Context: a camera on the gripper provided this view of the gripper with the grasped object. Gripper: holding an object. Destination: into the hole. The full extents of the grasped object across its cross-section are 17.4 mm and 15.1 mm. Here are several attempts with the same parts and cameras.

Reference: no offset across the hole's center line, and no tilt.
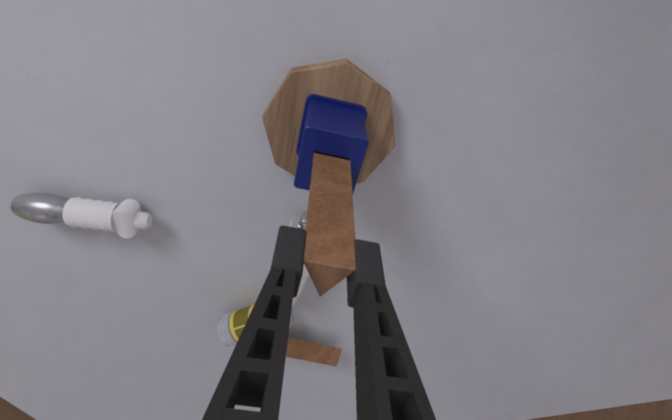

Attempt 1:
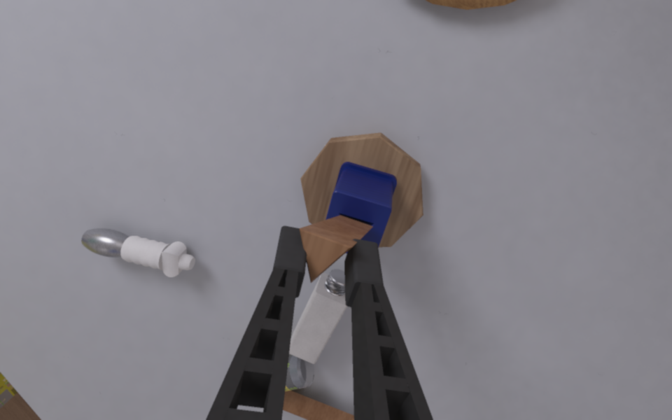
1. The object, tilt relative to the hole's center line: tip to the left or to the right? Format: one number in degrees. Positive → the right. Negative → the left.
+6
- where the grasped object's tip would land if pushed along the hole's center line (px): [354, 227]

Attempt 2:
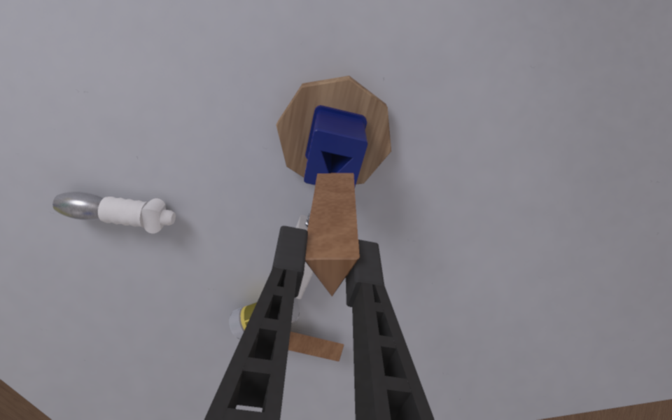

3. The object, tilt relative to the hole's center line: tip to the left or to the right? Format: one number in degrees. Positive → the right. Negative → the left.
+1
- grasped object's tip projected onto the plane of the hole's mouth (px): [336, 158]

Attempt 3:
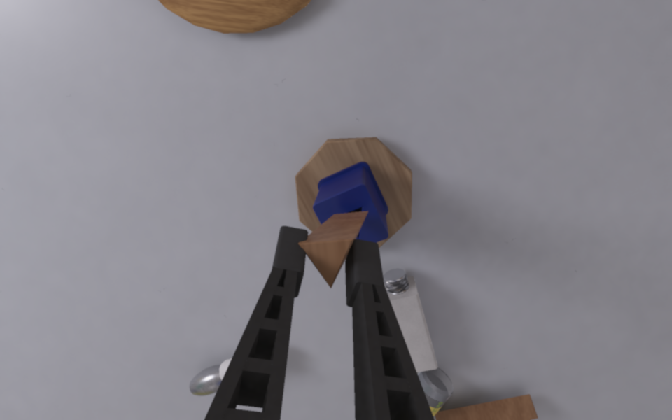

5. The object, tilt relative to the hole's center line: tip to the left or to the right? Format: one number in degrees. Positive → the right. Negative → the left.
+5
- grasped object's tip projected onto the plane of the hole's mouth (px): [352, 217]

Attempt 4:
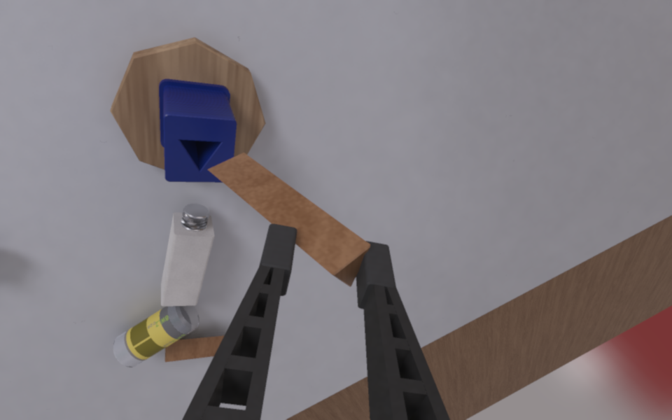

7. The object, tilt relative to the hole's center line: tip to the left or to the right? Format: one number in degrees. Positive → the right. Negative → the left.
-24
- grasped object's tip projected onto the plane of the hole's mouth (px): [222, 149]
